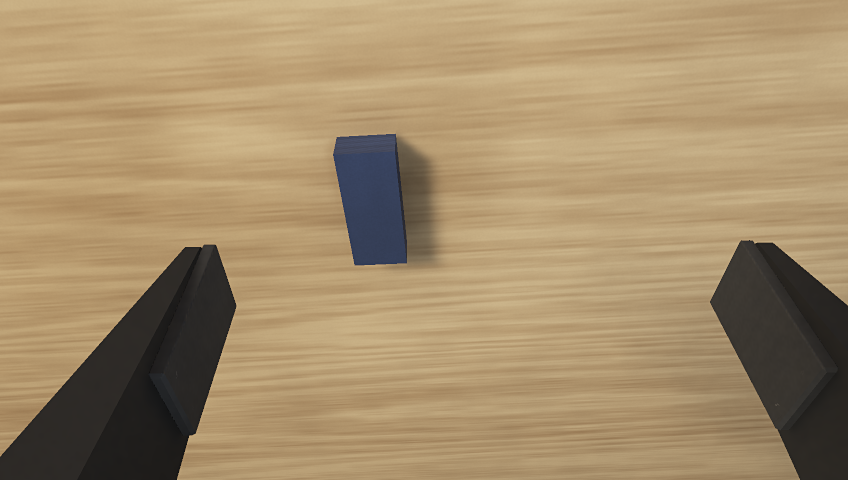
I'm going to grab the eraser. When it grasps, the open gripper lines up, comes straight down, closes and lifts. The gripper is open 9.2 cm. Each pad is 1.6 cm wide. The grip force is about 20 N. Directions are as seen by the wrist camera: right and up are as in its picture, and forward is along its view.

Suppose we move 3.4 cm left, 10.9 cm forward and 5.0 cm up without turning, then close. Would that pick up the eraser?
No

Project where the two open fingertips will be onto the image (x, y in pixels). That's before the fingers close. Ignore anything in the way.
[239, 126] and [481, 124]

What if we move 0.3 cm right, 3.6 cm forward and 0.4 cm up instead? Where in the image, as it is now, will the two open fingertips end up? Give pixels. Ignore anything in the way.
[288, 250] and [656, 247]
